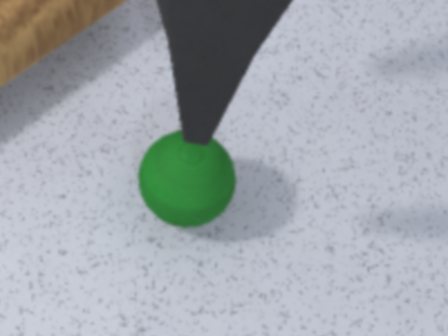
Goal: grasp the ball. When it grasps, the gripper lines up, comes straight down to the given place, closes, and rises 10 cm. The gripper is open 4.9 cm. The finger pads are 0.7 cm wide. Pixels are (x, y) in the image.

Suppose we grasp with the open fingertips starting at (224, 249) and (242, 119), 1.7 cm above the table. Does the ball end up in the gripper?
No.
